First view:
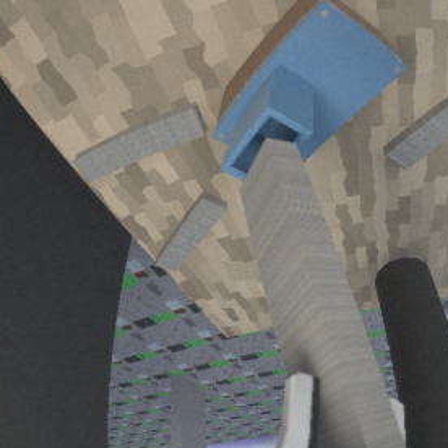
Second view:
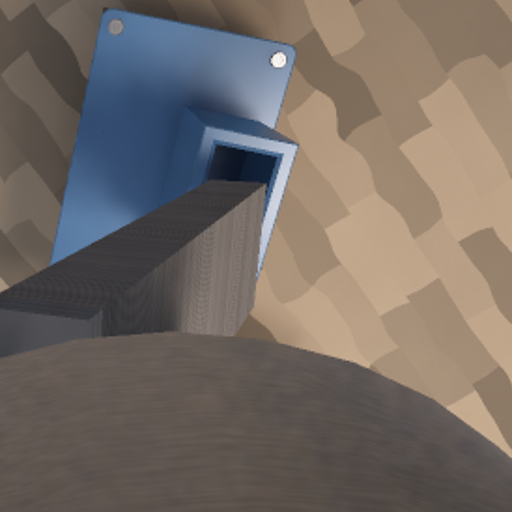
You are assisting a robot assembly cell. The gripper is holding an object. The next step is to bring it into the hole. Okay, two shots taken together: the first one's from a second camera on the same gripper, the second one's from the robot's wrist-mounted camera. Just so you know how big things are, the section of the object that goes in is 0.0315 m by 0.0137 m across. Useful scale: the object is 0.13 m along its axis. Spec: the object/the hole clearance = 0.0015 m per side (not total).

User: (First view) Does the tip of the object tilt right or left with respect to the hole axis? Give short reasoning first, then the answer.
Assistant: Tip at [265, 165]
50 mm back along its center line: [292, 252]
If it were straight, that would be at [254, 243]
The difference has a component of 39.0 px right
At about 2.76 px/mm, that's 39.0 / 2.76 = 14.1 mm
Its tail end leans asin(14.1 / 50) = 16° that way, so its tip points left
Answer: left
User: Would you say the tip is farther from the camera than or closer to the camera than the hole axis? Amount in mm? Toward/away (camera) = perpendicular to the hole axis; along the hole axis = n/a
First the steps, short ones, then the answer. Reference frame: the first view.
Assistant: The first view: tip at [265, 165], hole at [263, 151]
The second view: tip at [233, 243], hole at [229, 213]
Let g be the gap along the axis, d the offset away from the first view's camera, and s the offset to the right in the first view
s ≈ 2.0 mm
In the first view it looks 6.4 mm out along the axis: 0.52 g + 0.85 d - 0.01 s = 6.4
In the second view it looks 6.8 mm out along the axis: 0.23 g - 0.91 d - 0.35 s = 6.8
Solving: g = 18.3 mm, d = -3.6 mm
Answer: closer, 3.6 mm
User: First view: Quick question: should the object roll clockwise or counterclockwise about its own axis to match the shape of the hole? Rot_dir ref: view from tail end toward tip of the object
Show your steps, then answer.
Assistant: Across its tip, its midline runs from [253, 164] to [277, 167]
Matched to the hole, that would run from [254, 162] to [275, 169]
So it's rolled about 11° counterclockwise
Answer: clockwise
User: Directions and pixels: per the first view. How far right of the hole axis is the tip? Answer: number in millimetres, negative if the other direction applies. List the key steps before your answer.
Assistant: Tip at [265, 165], hole at [263, 151]
Gap along the axis ≈ 18.4 mm
Pushed straight in, it lands at [268, 145]
Its miss has a component of 4.1 px right
Scale that way ≈ 2.08 px/mm
Offset = 4.1 / 2.08 = 2.0 mm
Answer: 2.0
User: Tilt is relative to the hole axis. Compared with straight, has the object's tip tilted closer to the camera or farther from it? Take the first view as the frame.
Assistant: Closer to the camera.
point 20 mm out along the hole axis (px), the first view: [259, 173]
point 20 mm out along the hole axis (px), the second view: [239, 229]
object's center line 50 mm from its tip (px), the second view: [189, 285]
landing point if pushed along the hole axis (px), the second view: [224, 228]
